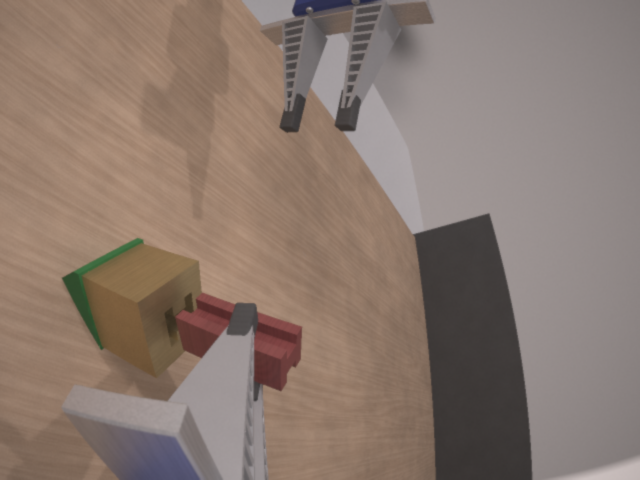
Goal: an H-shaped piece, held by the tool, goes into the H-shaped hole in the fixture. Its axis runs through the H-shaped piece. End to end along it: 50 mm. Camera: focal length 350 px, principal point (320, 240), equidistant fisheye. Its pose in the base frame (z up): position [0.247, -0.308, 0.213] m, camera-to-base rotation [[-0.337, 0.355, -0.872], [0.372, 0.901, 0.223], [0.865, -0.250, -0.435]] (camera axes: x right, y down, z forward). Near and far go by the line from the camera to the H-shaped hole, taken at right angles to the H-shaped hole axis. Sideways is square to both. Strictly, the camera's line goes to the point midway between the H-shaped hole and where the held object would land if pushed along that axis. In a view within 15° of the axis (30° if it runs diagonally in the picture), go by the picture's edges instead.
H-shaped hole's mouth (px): (181, 319)
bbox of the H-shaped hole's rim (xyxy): [165, 293, 195, 345]
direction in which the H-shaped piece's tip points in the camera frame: [-0.93, -0.22, 0.28]
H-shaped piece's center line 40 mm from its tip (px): (269, 351)
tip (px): (192, 321)
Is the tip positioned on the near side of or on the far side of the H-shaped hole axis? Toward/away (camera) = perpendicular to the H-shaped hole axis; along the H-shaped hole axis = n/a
near side
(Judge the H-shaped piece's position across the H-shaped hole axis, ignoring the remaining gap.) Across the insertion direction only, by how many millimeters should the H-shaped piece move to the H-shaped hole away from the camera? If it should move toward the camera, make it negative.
+3.4 mm
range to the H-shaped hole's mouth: 17.2 cm
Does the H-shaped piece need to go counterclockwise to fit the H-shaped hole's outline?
No
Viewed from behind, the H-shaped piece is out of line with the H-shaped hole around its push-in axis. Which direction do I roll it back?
Clockwise
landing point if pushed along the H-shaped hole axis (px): (178, 315)
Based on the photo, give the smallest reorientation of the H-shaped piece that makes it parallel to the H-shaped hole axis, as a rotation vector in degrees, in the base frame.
[1, -1, 0]
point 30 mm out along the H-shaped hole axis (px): (233, 340)
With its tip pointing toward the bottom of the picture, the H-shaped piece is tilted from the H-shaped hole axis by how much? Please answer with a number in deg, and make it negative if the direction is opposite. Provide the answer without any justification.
-1
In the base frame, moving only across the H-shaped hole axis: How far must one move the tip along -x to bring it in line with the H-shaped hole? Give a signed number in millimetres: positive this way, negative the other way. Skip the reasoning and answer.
+1.5
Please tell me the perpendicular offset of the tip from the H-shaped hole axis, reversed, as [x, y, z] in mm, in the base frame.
[-1.5, 2.9, -1.6]
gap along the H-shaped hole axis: 8.7 mm
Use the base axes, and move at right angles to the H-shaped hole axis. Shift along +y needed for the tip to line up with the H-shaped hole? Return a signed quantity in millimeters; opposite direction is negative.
+2.9
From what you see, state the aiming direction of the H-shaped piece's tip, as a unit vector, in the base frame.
[-0.01, -0.48, -0.87]
